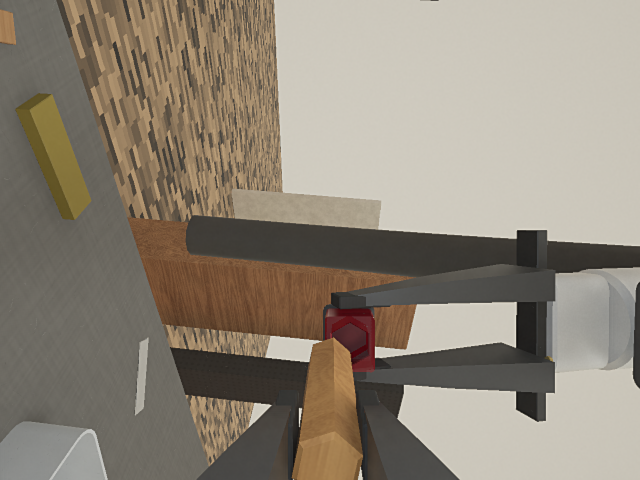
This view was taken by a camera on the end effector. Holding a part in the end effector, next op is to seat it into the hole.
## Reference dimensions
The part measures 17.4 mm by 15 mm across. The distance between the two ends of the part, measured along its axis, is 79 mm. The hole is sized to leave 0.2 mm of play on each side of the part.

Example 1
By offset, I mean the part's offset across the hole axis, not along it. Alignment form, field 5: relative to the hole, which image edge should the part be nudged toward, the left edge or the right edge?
Right edge
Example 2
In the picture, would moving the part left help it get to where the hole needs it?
No
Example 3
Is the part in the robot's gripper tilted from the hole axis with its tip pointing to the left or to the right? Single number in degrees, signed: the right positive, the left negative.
-1
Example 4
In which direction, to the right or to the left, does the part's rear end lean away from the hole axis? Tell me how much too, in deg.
right, 1°
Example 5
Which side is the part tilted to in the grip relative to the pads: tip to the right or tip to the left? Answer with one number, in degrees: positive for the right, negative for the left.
1
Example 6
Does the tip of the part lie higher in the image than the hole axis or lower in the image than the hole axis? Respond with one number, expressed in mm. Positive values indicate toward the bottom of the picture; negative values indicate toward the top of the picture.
3
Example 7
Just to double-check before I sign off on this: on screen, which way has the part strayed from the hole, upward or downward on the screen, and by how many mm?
Downward, 3 mm
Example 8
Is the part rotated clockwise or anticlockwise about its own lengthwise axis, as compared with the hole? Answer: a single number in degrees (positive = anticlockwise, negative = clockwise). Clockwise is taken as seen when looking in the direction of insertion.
-12
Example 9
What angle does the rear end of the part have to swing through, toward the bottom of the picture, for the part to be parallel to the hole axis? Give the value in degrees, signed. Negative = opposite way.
-3
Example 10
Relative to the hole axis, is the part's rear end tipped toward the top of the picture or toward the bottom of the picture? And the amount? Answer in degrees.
down, 3°
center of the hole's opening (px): [349, 344]
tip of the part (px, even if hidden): [329, 357]
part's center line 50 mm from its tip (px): [328, 413]
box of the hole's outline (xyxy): [331, 324, 368, 364]
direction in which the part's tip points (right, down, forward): [0.03, -0.07, 1.00]
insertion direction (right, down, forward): [0.04, -0.02, 1.00]
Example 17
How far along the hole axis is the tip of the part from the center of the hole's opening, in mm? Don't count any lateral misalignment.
Unclear when looking along the axis: about 0 to 18 mm. A side view would settle it.
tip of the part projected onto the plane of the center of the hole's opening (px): [329, 352]
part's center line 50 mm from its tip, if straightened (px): [325, 405]
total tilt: 3°
